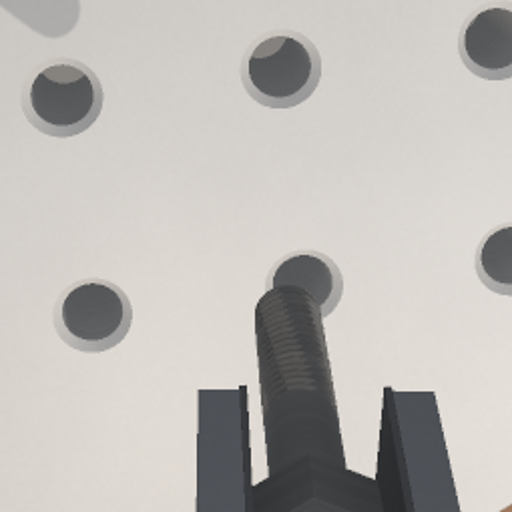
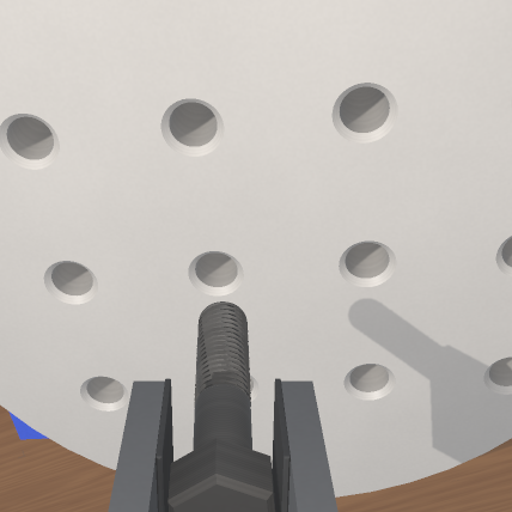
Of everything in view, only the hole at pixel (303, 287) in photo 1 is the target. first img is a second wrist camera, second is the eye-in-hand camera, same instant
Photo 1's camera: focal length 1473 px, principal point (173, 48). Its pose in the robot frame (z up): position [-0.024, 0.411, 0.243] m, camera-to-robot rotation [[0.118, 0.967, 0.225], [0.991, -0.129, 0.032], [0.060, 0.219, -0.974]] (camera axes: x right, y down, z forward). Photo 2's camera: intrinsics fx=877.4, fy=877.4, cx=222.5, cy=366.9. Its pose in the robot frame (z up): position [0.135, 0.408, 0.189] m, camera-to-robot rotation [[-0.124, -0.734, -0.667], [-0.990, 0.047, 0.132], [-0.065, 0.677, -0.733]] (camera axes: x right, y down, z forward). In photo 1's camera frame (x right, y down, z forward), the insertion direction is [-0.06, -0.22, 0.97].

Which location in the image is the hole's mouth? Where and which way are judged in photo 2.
(192, 128)
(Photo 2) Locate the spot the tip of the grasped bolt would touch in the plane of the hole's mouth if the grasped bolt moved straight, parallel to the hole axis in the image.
(236, 190)
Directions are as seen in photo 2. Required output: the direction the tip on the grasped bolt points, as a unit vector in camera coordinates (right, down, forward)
[0.00, -0.58, 0.82]
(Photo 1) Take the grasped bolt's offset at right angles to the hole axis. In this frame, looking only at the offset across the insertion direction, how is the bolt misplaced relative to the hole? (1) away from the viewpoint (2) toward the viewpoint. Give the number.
2
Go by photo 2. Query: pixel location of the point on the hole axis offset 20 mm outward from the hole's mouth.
(181, 185)
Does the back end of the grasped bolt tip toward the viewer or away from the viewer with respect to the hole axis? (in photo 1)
Away
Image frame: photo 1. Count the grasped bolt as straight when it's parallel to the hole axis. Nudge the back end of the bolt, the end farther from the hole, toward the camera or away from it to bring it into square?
Toward the camera
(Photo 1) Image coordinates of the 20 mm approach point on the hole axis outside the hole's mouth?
(325, 343)
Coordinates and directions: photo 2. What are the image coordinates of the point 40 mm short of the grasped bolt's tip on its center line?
(222, 496)
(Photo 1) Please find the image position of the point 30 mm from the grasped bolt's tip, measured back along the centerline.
(307, 469)
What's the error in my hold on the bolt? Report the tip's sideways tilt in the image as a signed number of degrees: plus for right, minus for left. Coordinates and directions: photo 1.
6°
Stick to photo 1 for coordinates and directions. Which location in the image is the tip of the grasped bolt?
(287, 313)
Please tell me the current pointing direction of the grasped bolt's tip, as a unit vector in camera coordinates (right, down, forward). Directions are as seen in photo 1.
[0.01, -0.35, 0.94]
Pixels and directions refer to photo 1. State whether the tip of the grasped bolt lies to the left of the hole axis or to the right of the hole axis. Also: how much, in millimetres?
Left, 3.2 mm
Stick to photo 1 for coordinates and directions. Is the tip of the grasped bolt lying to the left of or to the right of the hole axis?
Left
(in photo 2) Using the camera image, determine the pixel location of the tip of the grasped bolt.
(222, 321)
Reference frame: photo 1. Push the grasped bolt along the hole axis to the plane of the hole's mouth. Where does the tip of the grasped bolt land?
(250, 205)
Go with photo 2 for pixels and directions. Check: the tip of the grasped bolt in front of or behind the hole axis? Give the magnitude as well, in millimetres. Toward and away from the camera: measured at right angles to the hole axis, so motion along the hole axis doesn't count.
Behind, 11.5 mm
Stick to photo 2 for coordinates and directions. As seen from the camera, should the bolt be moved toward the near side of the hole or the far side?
near
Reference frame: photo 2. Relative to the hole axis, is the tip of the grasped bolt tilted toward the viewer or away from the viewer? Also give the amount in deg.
Away, 8°
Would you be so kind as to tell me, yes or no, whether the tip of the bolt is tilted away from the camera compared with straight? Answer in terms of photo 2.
Yes
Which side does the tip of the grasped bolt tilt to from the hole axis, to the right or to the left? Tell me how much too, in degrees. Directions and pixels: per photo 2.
Left, 3°
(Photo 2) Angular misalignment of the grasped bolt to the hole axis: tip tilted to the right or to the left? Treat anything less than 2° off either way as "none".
Left
